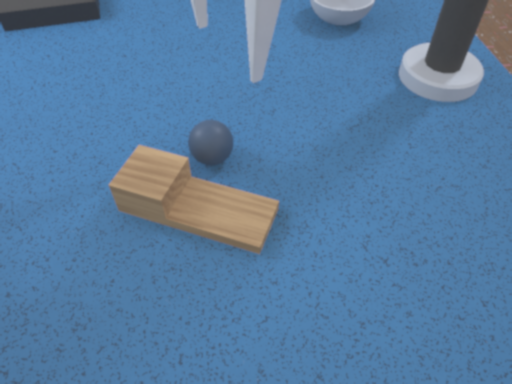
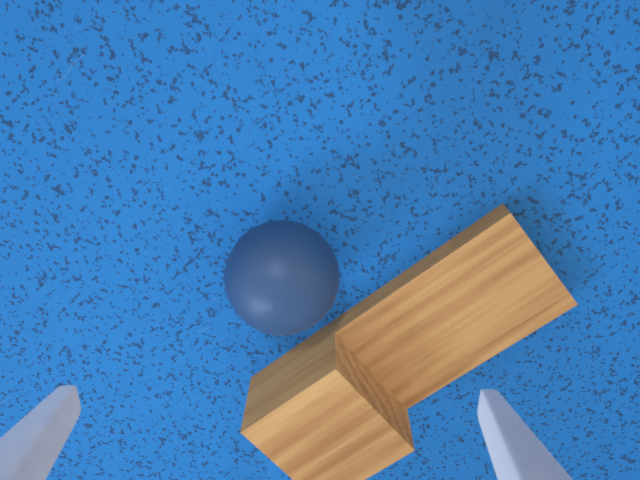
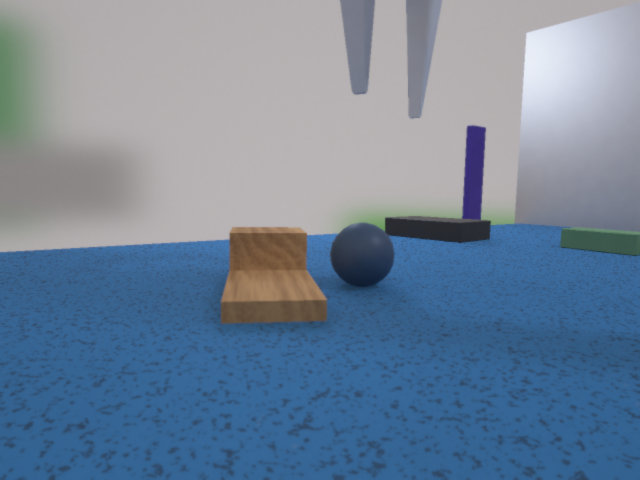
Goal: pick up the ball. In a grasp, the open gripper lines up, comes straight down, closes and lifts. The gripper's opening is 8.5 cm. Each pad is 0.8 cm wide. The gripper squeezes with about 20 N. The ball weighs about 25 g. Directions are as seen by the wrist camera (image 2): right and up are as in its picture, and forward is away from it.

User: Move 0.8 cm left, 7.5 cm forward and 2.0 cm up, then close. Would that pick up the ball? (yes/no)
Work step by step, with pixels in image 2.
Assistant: Open fingertips: [147, 279] and [395, 281]
Their height above the table: 3.8 cm
Way in: clear.
The fingers overlap it by 0.4 cm from their tips.
They meet a corner or a slope.
That's too steep for friction to hold.
Answer: no

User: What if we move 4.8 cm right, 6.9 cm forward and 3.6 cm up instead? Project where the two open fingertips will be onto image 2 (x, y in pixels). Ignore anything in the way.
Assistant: [309, 233] and [566, 234]
